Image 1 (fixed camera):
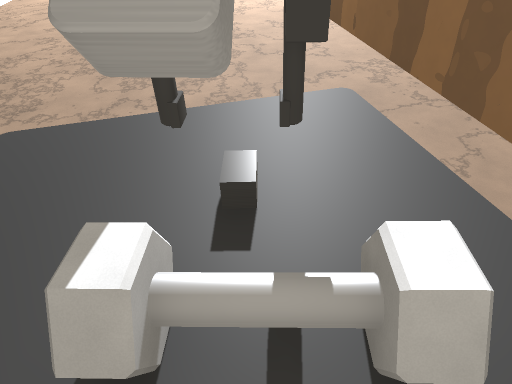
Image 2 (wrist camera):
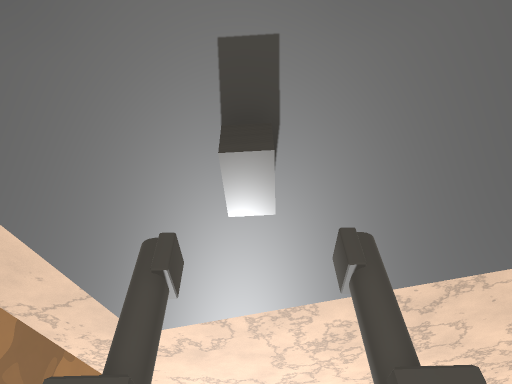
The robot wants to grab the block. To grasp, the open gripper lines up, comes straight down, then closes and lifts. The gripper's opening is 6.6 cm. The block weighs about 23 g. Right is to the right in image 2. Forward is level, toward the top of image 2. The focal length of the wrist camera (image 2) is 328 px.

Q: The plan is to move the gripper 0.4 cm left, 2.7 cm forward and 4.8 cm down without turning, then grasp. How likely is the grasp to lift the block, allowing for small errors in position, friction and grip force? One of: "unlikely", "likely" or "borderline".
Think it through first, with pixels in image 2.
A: Open fingertips: (178, 131) and (316, 127)
Their height above the table: 1.0 cm
Way in: clear.
The fingers overlap it by 1.4 cm from their tips.
Width at the pads: 2.4 cm
Once gripped, the pads press on it head-on.
Weight: about 23 g
Center of mass: (249, 171), 2.0 cm horizontally from the middle of where it's gripped
The pads can hold that.
Answer: likely

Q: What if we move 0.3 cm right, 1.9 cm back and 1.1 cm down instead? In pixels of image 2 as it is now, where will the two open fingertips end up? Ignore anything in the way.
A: (195, 253) and (329, 250)

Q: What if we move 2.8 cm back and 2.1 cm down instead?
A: (194, 248) and (318, 245)
